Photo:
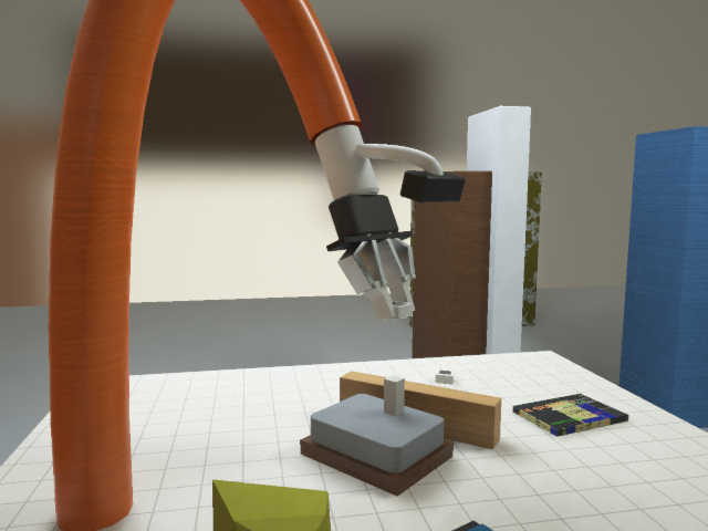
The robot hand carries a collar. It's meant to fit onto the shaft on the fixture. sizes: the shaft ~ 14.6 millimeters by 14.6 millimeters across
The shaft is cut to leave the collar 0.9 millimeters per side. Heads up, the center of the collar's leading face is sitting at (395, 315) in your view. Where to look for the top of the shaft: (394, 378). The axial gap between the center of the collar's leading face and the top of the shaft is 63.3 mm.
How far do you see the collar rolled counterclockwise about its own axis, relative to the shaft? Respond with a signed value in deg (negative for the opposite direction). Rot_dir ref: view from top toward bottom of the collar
0
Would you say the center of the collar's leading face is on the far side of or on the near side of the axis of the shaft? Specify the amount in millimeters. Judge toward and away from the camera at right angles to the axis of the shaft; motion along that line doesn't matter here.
Hard to tell from this view: probably between 10 mm to the near side and 4 mm to the far side. I'd look again from closer, or from another side.
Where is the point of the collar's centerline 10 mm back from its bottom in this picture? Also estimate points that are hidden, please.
(396, 305)
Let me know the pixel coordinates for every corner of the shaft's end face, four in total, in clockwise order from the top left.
(384, 378), (392, 375), (404, 378), (396, 382)
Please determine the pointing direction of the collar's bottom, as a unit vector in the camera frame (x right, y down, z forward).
[0.00, 0.99, 0.13]
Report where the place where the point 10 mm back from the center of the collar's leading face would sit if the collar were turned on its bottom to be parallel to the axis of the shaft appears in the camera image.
(396, 305)
